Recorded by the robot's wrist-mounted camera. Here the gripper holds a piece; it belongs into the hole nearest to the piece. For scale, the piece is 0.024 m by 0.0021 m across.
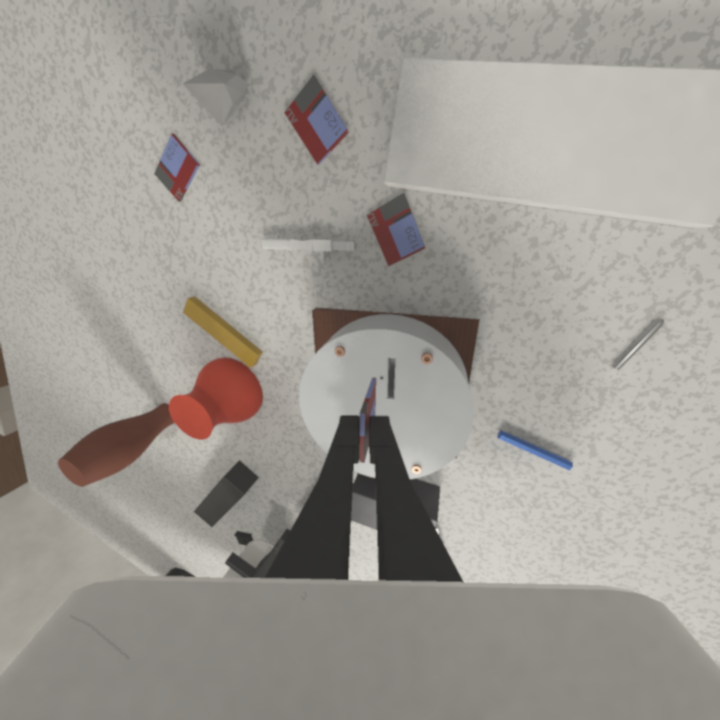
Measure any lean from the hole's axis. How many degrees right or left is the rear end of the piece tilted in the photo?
2° right.

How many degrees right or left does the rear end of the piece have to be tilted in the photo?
2° left.

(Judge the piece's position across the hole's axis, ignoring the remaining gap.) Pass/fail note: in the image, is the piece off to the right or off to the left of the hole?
Off to the left

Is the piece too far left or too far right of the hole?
left

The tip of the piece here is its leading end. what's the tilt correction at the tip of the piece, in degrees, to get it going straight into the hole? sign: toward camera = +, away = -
+2°

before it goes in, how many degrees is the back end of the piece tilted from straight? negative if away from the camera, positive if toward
+2°

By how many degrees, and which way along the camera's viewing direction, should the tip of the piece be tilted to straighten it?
2° toward the camera
